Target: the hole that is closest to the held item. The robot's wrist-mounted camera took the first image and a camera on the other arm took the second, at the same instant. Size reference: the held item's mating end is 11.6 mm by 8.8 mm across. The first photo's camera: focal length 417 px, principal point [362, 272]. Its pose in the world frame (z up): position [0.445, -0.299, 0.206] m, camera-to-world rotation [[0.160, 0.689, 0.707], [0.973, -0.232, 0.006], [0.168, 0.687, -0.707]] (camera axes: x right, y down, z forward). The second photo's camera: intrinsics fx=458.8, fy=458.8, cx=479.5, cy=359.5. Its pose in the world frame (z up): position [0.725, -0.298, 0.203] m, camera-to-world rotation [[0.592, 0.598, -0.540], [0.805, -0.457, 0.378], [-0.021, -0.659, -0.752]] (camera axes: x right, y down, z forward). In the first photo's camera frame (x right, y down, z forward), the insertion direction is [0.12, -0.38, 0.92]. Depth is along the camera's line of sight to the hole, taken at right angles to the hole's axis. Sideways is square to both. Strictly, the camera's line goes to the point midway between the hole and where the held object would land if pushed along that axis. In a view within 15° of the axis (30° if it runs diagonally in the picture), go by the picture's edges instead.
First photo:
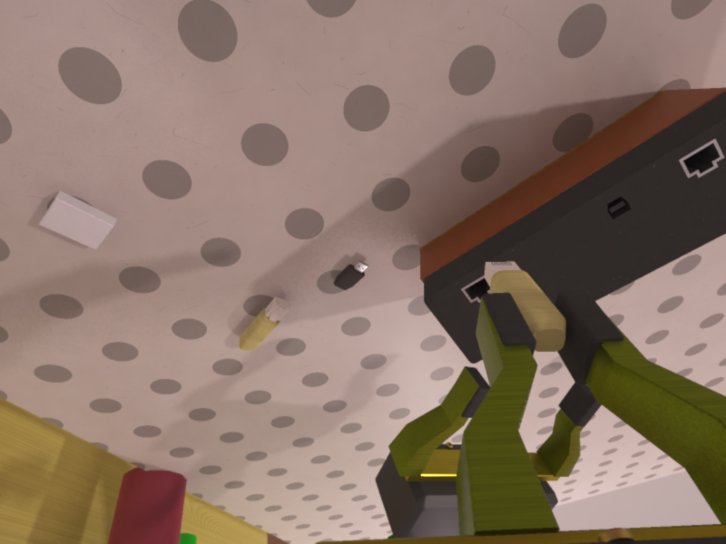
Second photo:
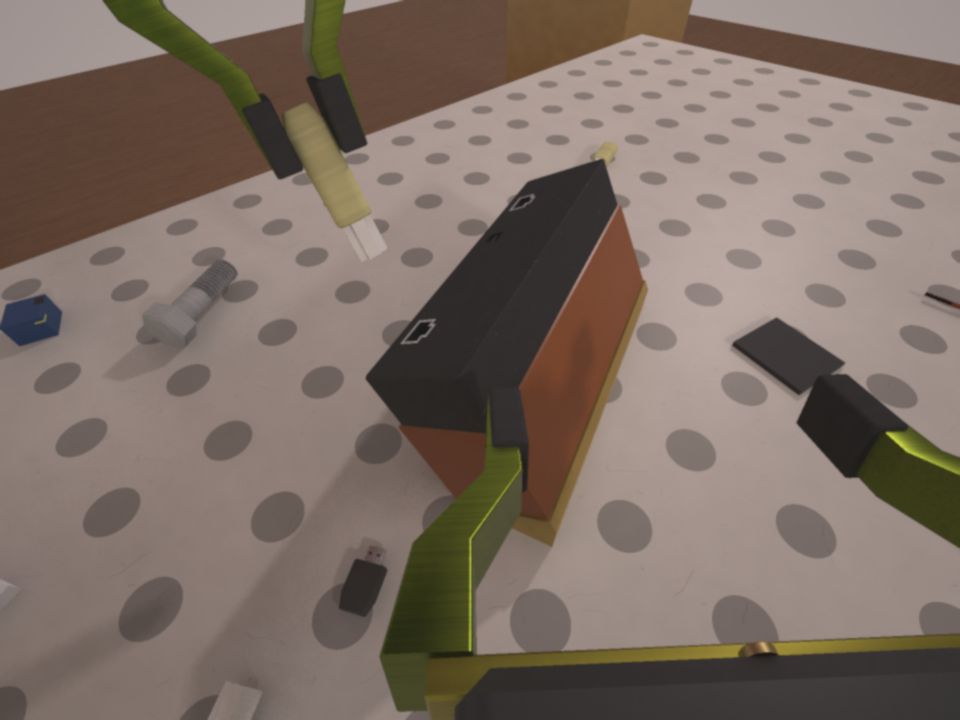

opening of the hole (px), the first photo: [478, 288]
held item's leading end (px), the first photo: [499, 269]
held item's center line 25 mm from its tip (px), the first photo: [517, 295]
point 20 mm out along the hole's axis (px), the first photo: [484, 307]
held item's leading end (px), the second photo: [373, 254]
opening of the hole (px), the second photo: [418, 331]
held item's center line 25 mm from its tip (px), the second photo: [341, 194]
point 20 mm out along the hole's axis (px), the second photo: [391, 290]
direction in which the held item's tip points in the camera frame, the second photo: [0.36, 0.77, 0.52]
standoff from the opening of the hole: 29 mm
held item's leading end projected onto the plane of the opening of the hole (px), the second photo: [410, 310]
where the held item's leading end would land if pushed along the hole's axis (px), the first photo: [488, 246]
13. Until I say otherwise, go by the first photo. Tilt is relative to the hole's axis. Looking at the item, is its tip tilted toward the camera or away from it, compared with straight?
toward
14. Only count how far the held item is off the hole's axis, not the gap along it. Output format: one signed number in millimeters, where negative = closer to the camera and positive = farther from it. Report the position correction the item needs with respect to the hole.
19
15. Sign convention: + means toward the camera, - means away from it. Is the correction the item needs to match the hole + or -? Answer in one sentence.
The correction is -.
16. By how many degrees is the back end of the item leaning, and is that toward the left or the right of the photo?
4°, toward the right.
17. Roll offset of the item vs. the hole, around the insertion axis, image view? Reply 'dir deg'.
cw 36
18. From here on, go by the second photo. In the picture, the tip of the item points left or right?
left
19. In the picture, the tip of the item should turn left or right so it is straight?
right
